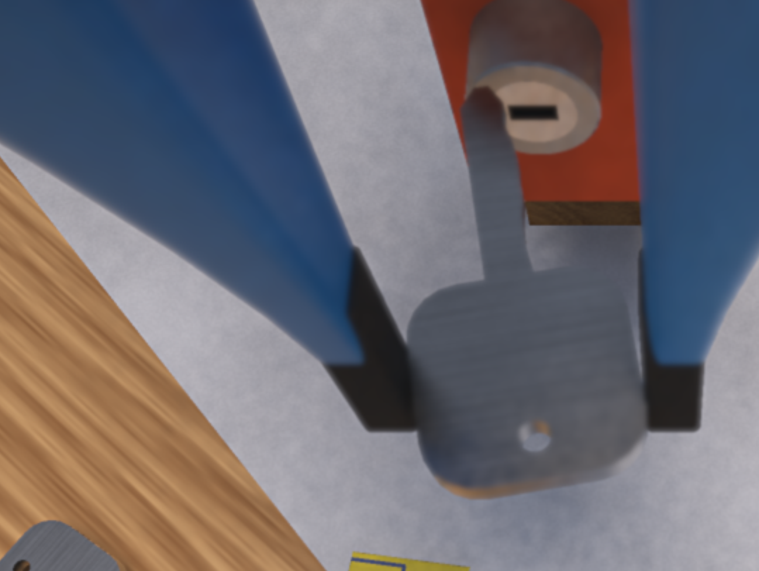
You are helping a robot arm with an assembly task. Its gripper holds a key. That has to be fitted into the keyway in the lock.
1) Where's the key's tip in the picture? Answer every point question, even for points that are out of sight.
(482, 93)
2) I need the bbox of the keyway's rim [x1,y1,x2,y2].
[507, 104, 559, 120]
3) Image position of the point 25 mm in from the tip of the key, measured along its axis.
(507, 254)
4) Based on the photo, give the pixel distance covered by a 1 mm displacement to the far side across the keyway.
4.8
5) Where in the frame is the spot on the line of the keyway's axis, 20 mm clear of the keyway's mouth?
(527, 236)
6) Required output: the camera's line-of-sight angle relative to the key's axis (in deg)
49 deg
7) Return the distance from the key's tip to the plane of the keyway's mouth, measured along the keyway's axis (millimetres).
2.2 mm
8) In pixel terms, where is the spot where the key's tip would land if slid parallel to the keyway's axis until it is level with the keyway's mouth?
(483, 79)
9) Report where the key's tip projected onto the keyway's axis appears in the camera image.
(532, 125)
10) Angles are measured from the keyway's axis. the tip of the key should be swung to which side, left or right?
right
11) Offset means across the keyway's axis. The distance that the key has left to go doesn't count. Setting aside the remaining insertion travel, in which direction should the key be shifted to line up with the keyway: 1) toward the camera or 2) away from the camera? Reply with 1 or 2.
2
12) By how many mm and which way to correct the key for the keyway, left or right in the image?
7.0 mm right
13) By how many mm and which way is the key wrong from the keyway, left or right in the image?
7.0 mm left
